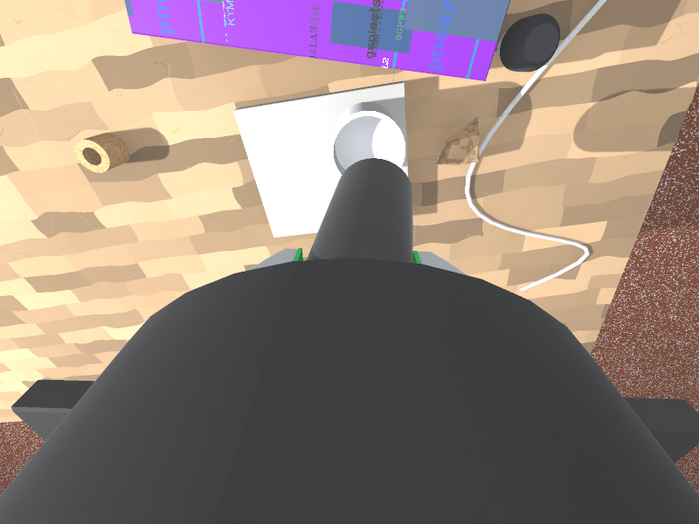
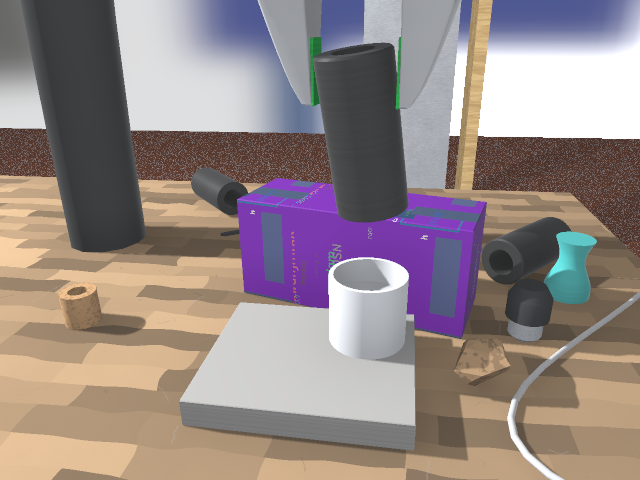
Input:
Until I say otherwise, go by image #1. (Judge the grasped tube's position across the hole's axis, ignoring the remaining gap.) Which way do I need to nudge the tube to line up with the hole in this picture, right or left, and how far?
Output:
Left, 2 mm
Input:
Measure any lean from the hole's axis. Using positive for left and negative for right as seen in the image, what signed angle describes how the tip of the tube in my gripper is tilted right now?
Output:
-8°
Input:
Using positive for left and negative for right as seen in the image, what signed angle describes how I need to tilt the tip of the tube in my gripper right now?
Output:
8°
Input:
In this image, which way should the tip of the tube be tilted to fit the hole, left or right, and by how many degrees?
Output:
Left, 8 degrees
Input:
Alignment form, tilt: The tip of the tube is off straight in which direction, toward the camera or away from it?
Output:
The tip is off straight by 6° toward the camera.
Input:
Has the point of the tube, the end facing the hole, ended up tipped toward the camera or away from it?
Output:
Toward the camera
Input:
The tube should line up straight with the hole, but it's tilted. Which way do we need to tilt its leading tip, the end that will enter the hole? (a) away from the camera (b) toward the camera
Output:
a
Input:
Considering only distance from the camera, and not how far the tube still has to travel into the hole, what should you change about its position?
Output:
Move it closer to the camera
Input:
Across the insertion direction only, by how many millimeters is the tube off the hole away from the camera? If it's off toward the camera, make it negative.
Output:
+9 mm
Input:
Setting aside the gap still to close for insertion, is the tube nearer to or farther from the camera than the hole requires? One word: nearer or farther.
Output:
farther
